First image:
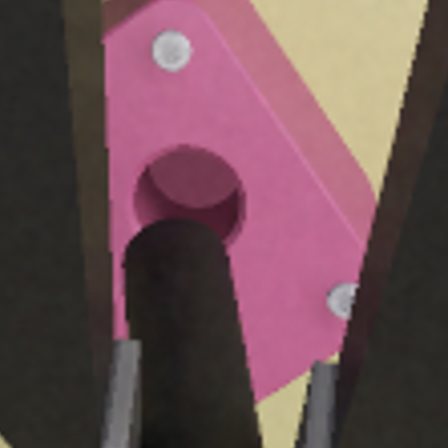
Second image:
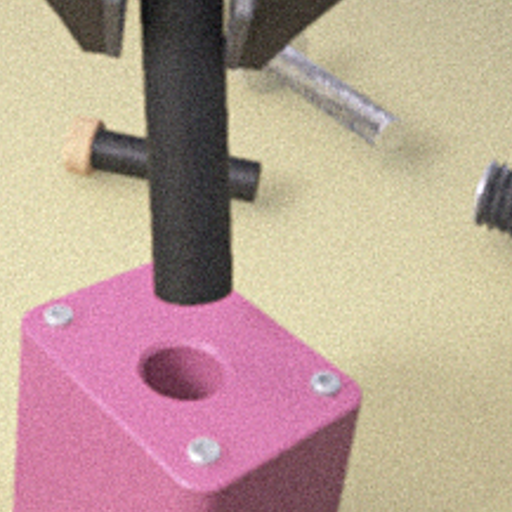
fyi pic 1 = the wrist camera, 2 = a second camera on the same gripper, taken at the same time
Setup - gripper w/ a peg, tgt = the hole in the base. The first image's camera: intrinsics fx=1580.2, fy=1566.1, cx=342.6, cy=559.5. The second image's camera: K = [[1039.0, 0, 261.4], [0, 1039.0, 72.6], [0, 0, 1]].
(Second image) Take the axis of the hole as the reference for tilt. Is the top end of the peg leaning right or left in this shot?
Left.

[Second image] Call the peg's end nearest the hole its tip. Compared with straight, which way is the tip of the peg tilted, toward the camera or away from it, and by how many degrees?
Toward the camera, 11°

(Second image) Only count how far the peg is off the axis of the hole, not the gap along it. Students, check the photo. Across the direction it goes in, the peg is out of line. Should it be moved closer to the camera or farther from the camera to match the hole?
Closer

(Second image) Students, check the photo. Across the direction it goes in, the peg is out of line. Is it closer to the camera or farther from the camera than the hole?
Farther

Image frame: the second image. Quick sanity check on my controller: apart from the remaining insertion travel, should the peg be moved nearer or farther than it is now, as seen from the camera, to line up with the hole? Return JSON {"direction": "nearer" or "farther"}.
{"direction": "nearer"}
